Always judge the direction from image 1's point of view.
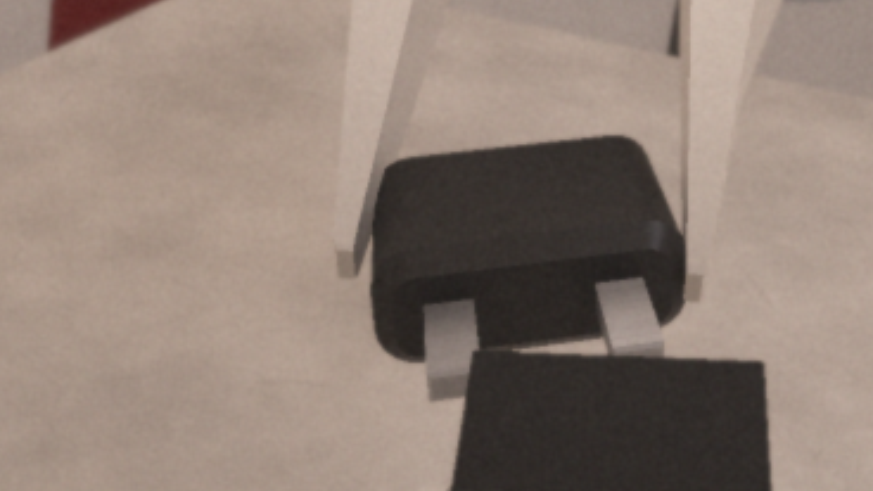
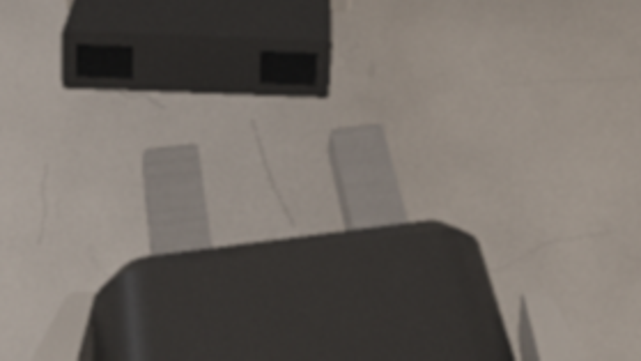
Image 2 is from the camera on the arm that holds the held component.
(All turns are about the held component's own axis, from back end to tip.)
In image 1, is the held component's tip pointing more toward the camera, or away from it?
toward

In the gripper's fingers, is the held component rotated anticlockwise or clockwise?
anticlockwise
